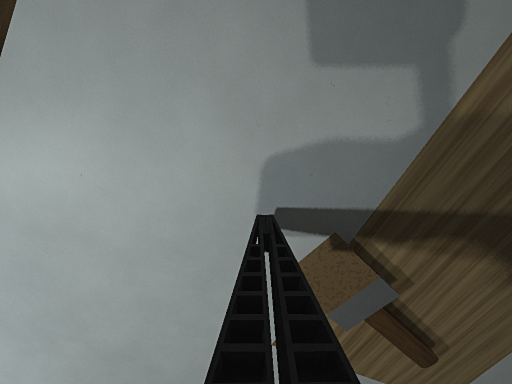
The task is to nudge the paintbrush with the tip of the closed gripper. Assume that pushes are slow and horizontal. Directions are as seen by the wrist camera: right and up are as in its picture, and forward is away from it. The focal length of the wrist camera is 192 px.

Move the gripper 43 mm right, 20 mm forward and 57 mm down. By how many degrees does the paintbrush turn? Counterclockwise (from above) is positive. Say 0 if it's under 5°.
10

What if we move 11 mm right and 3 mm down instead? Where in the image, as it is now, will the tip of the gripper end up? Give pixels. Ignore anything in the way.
(280, 227)

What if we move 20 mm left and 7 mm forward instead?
(236, 222)

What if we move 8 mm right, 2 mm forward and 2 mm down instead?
(275, 225)

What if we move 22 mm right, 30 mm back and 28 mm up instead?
(307, 179)

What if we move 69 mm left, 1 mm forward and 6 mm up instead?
(165, 214)
